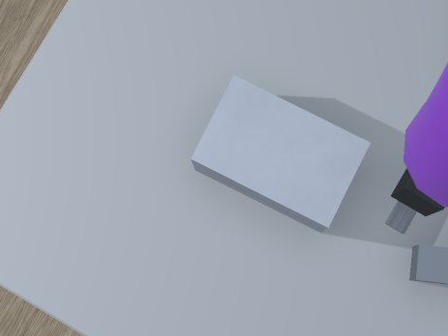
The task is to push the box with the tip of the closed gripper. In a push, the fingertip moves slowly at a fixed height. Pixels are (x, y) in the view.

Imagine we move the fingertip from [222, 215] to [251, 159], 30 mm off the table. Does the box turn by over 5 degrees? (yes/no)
yes

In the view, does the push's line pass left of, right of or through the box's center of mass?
Left of it

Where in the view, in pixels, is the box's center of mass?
[278, 157]

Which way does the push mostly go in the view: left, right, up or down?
up
